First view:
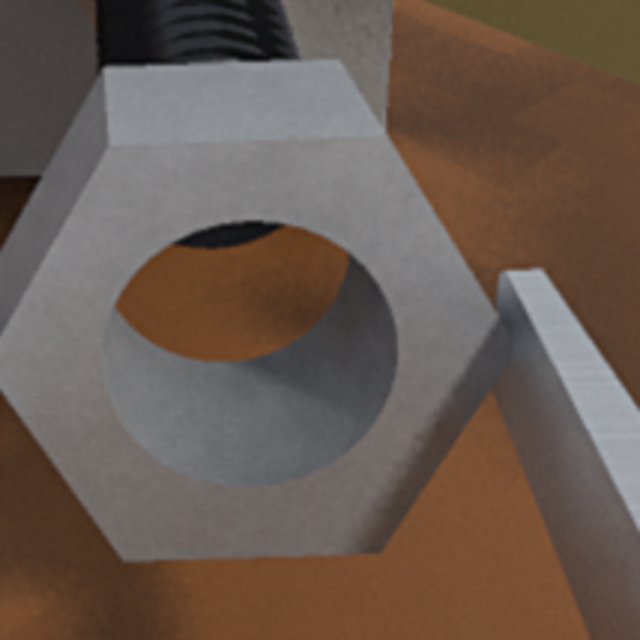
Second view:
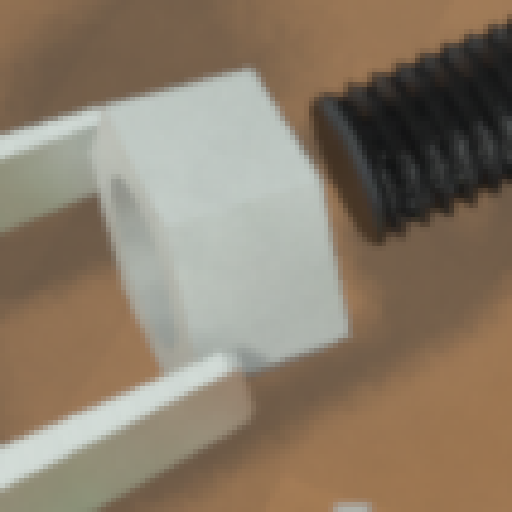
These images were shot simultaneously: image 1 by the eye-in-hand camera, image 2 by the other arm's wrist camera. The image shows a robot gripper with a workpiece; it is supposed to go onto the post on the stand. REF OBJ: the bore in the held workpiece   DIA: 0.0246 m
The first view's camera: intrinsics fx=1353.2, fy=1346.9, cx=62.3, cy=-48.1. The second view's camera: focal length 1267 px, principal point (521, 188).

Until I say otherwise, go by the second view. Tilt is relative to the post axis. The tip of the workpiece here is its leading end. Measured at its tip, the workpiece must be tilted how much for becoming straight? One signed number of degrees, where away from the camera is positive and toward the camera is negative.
-8°

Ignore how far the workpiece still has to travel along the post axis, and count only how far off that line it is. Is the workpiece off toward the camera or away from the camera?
away from the camera

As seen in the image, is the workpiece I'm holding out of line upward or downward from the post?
downward

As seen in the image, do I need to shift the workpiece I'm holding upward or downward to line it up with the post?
upward

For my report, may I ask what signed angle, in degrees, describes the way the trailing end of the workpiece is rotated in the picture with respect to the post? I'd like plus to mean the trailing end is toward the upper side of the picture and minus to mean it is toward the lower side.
+6°

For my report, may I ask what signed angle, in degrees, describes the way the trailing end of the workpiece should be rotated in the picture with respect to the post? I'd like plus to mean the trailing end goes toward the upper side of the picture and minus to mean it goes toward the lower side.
-6°
